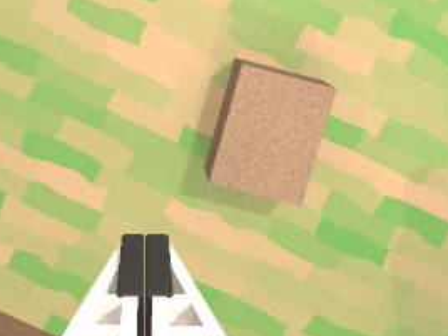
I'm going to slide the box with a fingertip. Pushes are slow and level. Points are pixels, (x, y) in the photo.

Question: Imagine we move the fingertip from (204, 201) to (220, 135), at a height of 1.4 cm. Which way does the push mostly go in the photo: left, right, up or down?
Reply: up

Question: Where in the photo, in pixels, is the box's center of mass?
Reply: (267, 130)

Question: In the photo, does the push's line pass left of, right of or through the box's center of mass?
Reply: Left of it

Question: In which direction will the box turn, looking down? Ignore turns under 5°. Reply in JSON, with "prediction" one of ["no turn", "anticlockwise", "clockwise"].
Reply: {"prediction": "clockwise"}
